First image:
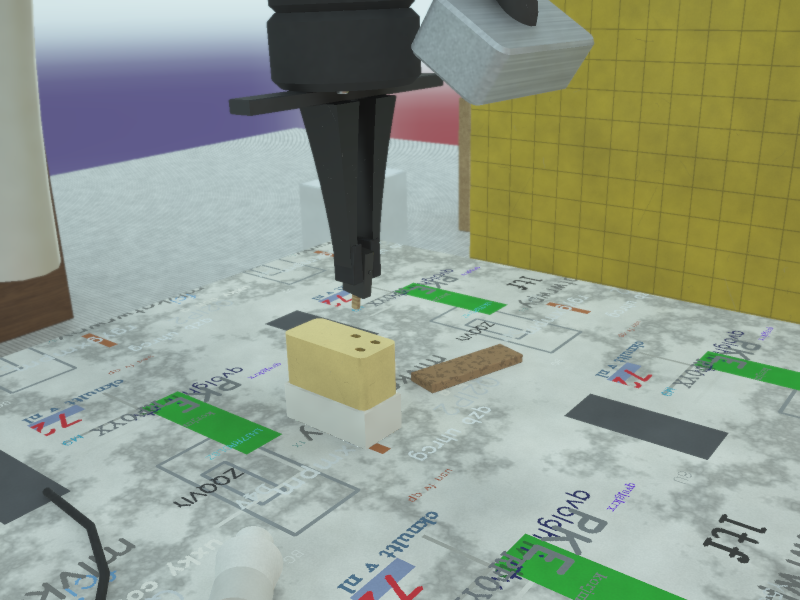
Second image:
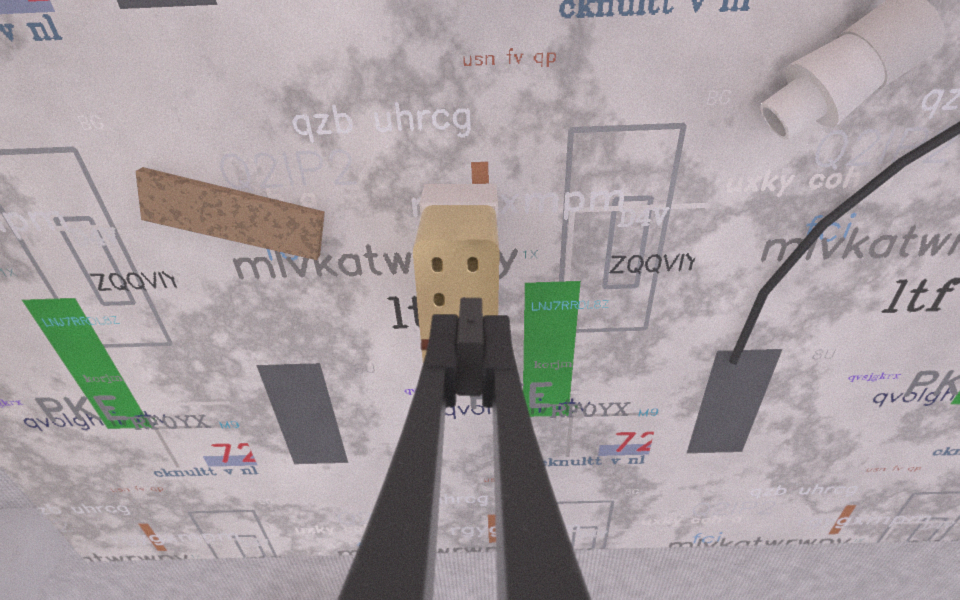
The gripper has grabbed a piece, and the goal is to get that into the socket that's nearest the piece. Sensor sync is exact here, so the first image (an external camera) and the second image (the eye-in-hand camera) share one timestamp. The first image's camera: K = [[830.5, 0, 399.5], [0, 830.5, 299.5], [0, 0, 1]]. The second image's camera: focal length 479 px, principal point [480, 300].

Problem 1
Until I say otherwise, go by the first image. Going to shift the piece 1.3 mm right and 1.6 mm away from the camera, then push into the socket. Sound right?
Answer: No. That move goes the wrong way. Swing the piece's back end 5° left and 5° away from the camera, pivoting on its tip. Move the piece 1.3 mm right and 1.6 mm towards the camera. Then push it straight in.
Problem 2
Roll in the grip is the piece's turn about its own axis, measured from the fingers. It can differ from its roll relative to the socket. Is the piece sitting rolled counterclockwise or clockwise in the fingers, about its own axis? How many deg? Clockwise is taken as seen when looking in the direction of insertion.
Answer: 0°
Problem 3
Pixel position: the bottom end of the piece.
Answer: [355, 308]
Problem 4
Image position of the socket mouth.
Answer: [360, 349]
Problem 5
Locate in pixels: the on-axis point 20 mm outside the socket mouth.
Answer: [358, 311]
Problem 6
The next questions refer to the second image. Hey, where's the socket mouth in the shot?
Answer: [472, 264]
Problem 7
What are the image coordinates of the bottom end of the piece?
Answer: [471, 307]
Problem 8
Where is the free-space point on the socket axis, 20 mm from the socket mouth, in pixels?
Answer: [472, 299]
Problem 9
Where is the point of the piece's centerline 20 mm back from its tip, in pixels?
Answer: [470, 344]
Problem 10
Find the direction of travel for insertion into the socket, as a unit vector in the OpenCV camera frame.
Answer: [0.00, -0.55, 0.84]
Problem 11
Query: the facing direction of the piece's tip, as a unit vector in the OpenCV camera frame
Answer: [-0.01, -0.44, 0.90]
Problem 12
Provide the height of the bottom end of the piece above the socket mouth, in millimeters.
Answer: 21.3
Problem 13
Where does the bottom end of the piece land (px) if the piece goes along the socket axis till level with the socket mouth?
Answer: [471, 270]
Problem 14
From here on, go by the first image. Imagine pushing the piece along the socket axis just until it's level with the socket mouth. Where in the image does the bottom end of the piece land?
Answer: [357, 348]
